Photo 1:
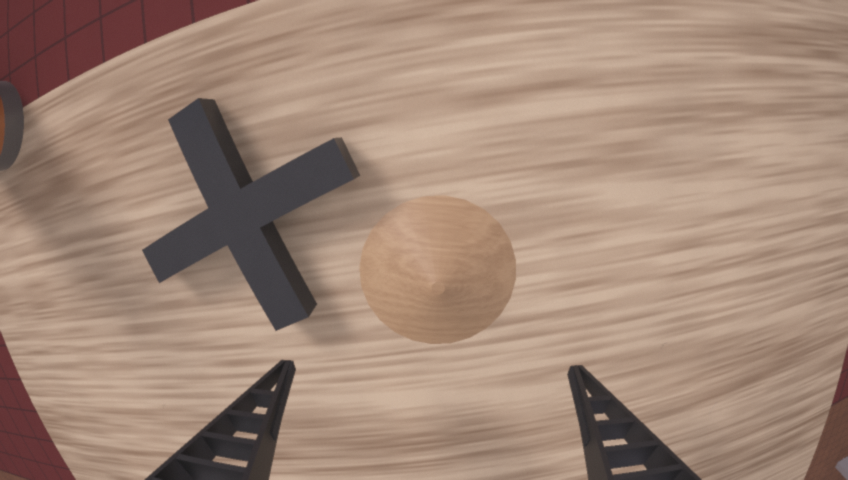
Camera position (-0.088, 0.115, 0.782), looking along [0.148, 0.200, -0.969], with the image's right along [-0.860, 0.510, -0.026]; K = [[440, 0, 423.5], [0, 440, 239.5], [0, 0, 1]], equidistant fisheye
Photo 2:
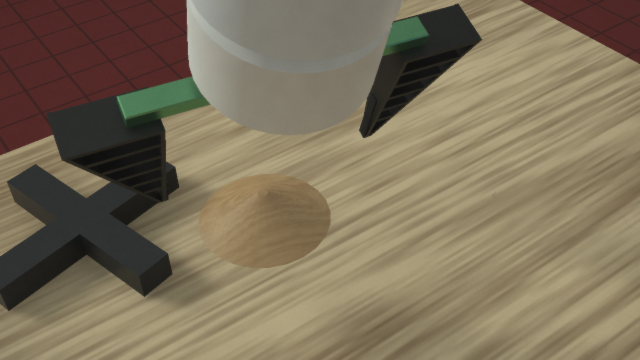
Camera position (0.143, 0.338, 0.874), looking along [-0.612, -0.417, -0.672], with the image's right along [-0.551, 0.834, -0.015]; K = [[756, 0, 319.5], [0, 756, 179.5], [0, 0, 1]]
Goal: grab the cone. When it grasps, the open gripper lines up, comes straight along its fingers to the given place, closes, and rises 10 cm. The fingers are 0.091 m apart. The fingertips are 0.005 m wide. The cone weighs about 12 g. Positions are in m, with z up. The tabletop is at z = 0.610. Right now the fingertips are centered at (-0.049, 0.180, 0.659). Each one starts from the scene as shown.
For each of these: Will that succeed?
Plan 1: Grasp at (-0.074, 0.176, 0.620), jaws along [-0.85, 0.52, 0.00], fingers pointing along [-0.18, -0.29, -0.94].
No
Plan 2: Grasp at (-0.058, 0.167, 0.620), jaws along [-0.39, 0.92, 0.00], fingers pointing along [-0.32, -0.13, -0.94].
No
